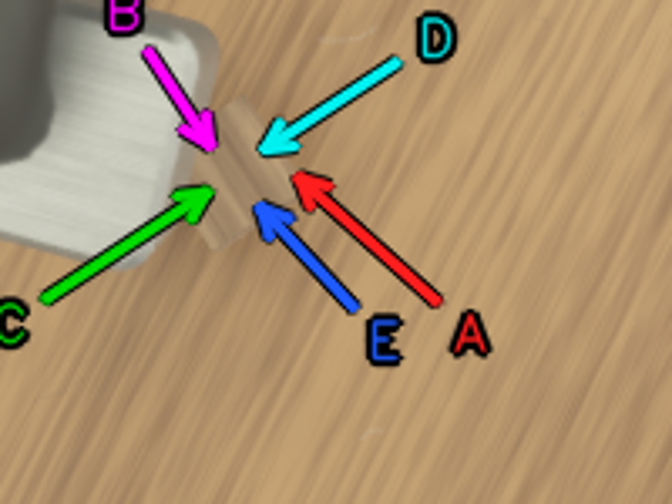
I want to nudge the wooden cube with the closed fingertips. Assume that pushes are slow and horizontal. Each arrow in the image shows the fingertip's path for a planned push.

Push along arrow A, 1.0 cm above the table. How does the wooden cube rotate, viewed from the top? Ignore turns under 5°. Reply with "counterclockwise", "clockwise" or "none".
counterclockwise
